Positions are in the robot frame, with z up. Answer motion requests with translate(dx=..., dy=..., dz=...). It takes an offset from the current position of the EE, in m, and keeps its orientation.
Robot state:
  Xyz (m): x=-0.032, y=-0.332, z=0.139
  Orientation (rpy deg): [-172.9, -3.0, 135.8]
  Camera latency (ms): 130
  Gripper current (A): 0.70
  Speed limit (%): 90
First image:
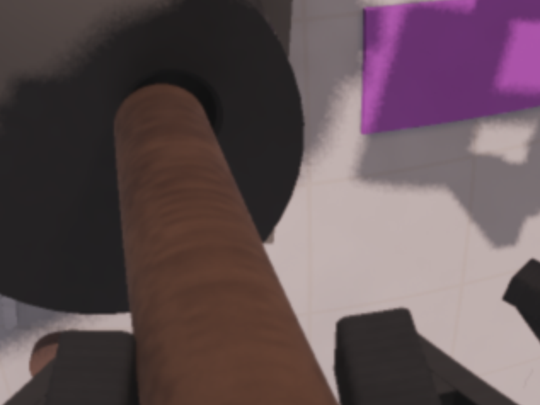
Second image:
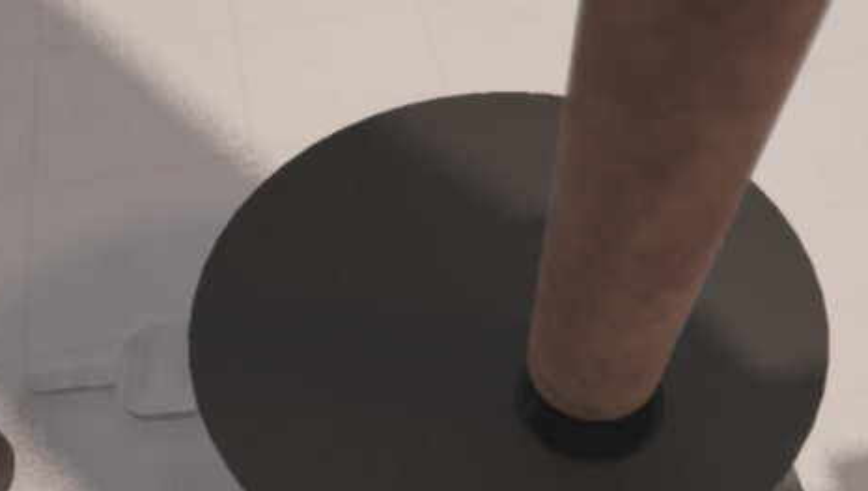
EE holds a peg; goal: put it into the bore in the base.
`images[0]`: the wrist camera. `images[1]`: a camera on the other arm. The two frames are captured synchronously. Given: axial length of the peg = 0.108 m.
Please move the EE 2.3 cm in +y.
translate(dx=0.000, dy=0.023, dz=0.000)
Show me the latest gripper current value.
0.70 A
